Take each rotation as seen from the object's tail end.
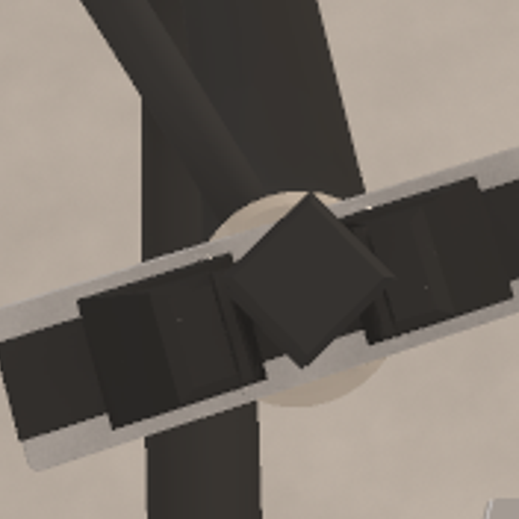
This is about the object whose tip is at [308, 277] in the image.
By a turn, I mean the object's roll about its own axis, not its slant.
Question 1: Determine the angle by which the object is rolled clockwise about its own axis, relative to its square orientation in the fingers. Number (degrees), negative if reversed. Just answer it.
27.2

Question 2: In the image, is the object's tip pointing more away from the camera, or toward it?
Toward
